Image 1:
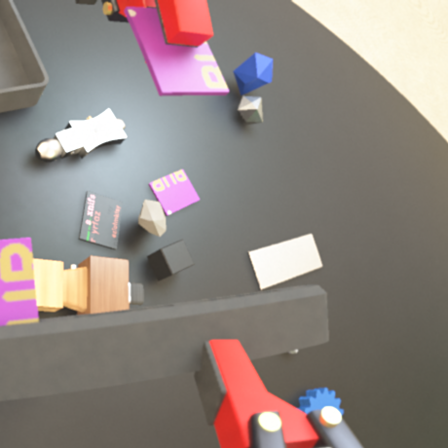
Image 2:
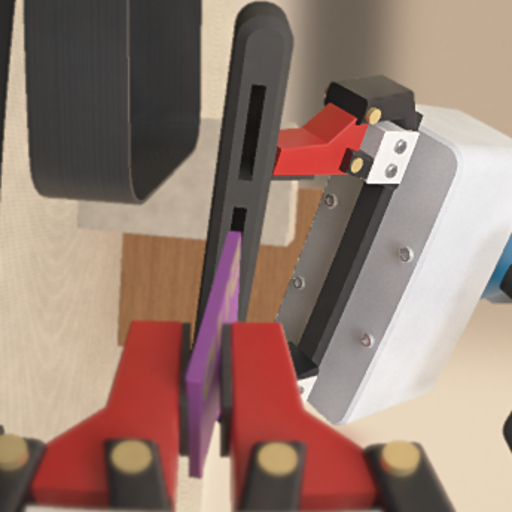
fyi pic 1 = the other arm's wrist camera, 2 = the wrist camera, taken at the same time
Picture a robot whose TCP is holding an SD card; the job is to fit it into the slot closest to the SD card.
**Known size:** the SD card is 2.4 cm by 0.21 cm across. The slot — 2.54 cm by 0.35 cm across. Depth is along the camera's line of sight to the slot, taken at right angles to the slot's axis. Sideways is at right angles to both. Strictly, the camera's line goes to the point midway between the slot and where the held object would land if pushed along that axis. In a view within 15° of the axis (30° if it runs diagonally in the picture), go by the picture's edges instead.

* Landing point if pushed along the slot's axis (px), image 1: [223, 296]
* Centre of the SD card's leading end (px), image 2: [232, 285]
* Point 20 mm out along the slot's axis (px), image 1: [233, 220]
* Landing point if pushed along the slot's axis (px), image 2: [228, 141]
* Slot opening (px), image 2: [251, 134]
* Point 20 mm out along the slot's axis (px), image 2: [255, 173]

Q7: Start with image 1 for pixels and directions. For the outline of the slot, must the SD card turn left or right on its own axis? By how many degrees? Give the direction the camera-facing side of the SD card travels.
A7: 5 deg left

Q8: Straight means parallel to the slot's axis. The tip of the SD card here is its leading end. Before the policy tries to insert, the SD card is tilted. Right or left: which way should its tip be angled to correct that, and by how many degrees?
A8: Left, 11 degrees

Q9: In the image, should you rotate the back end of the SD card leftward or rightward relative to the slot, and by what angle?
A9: Rightward, 11°
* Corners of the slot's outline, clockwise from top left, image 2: [251, 84], [266, 85], [251, 181], [237, 179]
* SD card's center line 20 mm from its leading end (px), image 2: [210, 372]

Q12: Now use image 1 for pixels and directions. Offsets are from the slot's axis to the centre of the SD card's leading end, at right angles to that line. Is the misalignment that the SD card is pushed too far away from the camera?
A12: Yes

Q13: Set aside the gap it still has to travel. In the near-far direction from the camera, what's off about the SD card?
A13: It's too far from the camera.

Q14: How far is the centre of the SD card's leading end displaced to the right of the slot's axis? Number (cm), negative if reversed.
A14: -0.50

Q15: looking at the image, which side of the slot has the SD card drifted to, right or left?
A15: left
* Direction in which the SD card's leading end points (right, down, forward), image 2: [0.20, -0.57, 0.80]

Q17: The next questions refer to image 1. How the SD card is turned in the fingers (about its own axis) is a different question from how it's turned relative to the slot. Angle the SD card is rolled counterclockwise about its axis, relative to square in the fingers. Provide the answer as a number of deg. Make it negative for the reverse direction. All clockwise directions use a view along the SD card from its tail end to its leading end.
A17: +1
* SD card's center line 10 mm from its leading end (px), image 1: [183, 65]
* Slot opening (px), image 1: [241, 295]
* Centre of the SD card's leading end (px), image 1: [195, 93]

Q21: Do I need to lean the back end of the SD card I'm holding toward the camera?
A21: Yes.

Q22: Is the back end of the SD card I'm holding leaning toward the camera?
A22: No.

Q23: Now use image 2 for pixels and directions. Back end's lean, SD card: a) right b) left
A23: b

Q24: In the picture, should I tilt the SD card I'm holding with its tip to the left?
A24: Yes

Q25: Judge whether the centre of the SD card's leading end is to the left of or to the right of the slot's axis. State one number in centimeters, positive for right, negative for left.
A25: -0.58
